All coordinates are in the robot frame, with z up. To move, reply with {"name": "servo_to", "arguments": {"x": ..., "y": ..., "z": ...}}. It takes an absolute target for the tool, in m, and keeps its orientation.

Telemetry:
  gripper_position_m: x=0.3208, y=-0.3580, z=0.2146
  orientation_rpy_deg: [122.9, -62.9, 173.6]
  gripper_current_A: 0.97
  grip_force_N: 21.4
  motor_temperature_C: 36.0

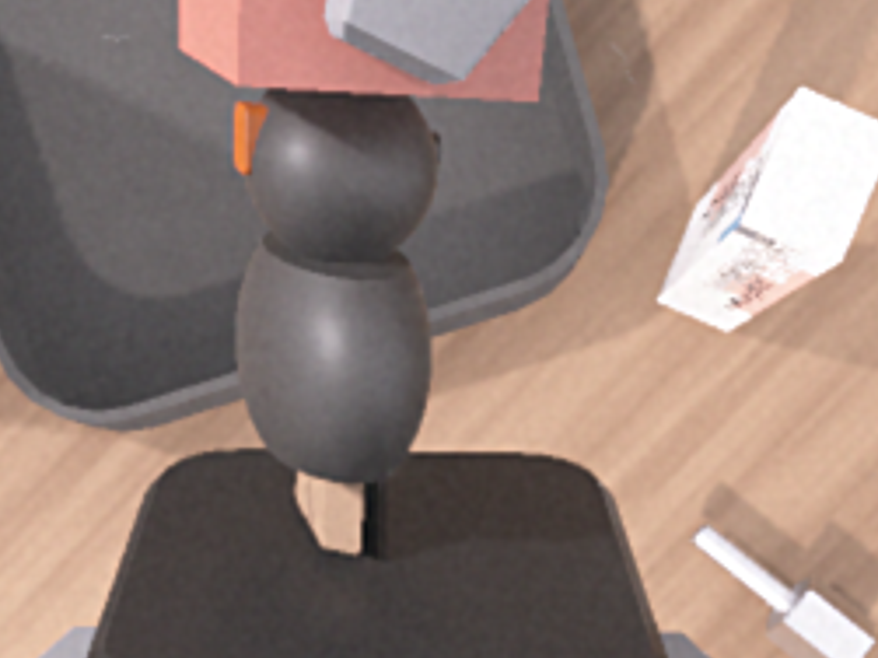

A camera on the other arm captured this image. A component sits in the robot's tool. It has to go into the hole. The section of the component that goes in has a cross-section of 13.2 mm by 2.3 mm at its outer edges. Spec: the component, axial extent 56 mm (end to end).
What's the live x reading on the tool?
0.3208
